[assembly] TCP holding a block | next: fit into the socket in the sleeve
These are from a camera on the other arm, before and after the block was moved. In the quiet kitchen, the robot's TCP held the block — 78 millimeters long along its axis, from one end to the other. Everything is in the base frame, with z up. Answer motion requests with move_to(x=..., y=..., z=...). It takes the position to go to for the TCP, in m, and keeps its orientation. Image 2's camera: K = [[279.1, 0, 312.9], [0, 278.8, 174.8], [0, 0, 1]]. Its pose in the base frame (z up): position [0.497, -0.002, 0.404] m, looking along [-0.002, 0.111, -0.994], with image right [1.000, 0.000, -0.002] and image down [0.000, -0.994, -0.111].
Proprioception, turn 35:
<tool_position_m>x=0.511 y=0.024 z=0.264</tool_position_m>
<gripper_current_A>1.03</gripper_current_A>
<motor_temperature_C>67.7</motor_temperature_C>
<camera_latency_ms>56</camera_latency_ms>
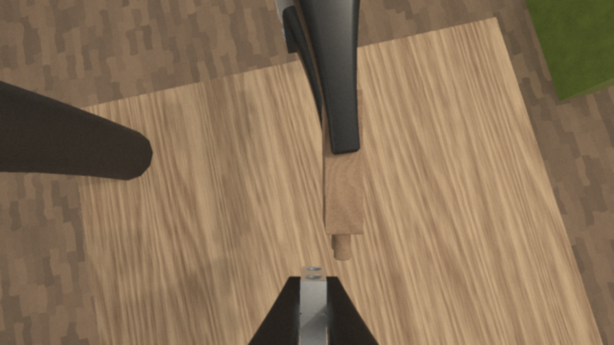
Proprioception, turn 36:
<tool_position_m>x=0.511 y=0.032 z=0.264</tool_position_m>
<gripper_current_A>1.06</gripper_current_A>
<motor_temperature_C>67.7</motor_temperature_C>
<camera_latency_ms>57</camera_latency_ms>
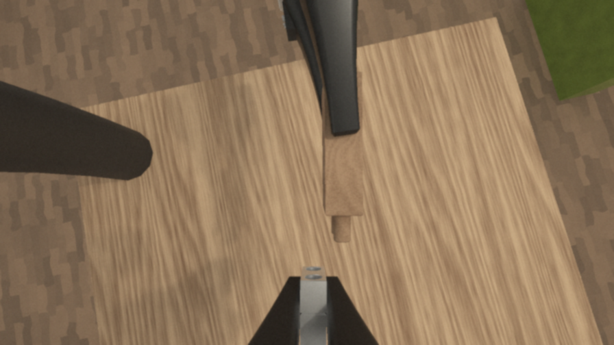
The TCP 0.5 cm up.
move_to(x=0.511, y=0.032, z=0.269)
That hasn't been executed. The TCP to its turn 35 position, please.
move_to(x=0.511, y=0.024, z=0.264)
